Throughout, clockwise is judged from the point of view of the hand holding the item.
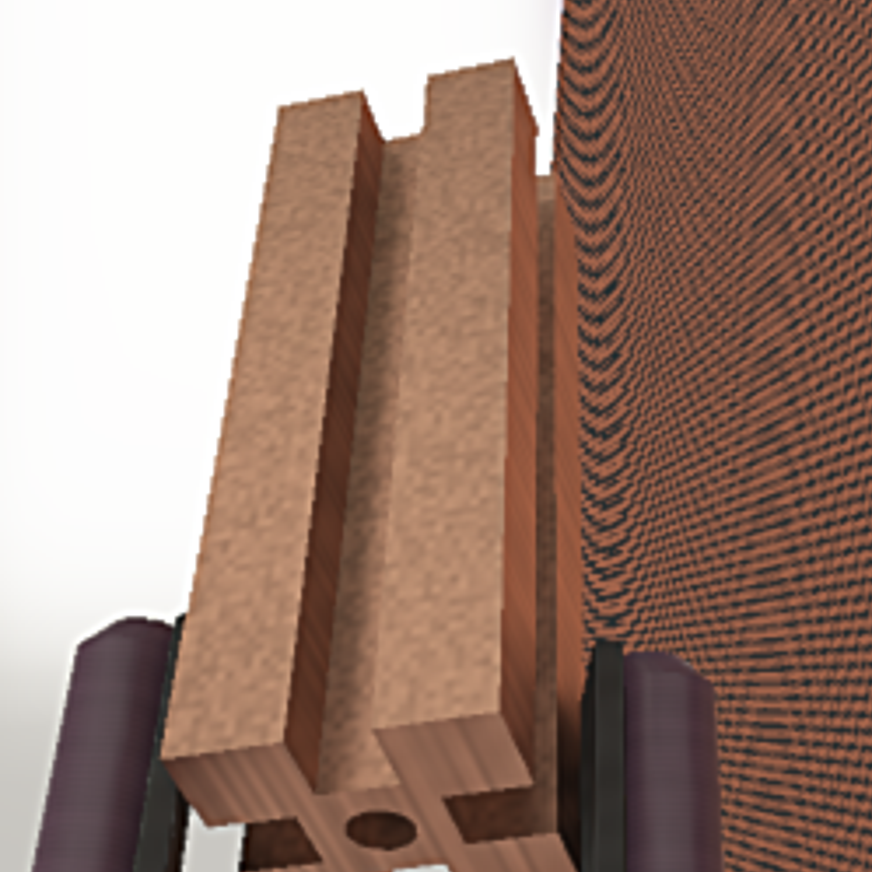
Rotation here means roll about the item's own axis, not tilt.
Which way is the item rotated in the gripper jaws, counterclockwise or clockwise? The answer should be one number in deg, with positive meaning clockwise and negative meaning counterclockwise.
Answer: -20.0
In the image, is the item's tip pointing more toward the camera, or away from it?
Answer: Away
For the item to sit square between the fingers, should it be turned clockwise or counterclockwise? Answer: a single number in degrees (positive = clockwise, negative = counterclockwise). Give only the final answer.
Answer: 20.0
